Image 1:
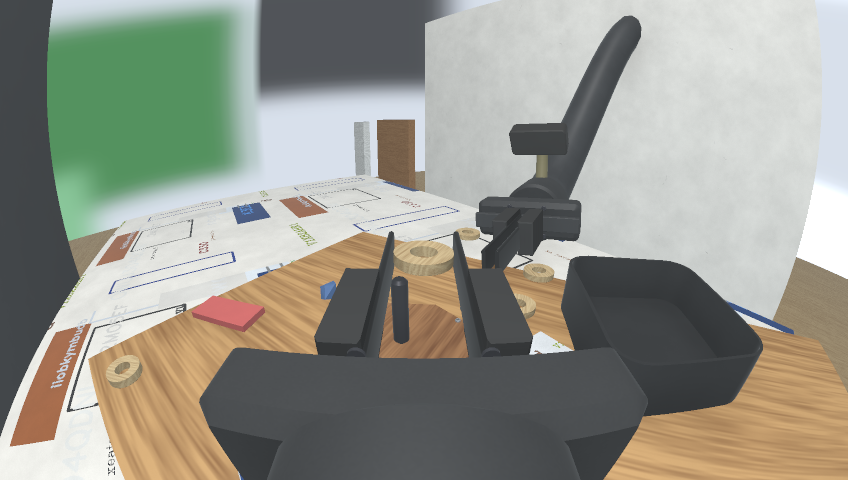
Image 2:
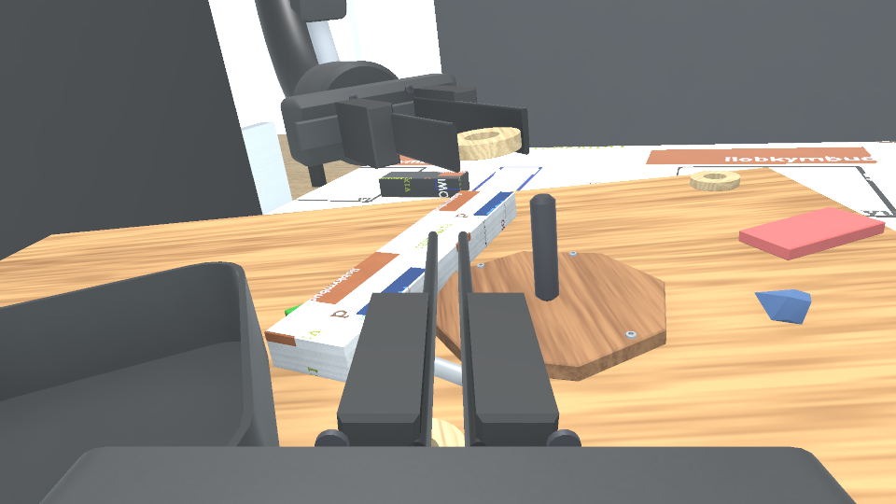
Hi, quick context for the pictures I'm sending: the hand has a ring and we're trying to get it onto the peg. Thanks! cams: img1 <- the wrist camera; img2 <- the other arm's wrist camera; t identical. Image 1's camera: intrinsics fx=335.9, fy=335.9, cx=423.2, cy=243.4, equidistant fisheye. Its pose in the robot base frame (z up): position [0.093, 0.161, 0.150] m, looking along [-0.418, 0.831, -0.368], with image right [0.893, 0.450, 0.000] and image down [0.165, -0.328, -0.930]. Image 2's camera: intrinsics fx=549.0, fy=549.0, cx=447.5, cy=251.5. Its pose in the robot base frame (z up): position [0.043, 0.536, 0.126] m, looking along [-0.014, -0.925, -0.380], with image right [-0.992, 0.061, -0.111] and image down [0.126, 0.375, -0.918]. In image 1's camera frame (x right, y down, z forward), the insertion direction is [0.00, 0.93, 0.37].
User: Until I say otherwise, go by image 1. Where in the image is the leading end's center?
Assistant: [423, 262]

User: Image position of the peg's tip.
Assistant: [399, 278]

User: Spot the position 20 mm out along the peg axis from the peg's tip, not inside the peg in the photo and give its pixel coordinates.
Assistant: [398, 248]

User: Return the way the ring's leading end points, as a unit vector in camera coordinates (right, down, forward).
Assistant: [-0.03, 0.92, 0.38]

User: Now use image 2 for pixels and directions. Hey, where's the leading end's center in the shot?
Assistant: [483, 150]

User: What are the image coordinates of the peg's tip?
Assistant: [542, 195]

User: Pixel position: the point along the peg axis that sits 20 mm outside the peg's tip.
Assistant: [540, 148]

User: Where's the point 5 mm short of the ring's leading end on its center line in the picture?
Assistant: [482, 139]

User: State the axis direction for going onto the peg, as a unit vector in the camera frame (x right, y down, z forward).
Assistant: [0.11, 0.92, 0.38]

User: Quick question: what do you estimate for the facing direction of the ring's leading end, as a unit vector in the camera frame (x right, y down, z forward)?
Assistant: [0.15, 0.91, 0.38]

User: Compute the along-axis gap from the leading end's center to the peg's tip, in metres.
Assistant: 0.0198

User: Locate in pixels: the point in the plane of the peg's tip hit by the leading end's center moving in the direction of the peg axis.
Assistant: [487, 195]

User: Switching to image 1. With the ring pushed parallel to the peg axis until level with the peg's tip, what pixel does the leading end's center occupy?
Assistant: [423, 294]

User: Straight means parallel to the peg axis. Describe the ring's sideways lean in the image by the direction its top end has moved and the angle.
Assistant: Right, 2°

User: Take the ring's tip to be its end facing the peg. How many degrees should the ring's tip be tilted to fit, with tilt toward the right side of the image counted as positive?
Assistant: 2°

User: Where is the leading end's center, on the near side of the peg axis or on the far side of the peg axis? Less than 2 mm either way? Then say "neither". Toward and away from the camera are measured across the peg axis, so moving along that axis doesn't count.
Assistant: Near side

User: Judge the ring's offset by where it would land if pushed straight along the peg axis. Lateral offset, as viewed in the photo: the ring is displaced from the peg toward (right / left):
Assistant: Right

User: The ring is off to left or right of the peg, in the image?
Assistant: Right
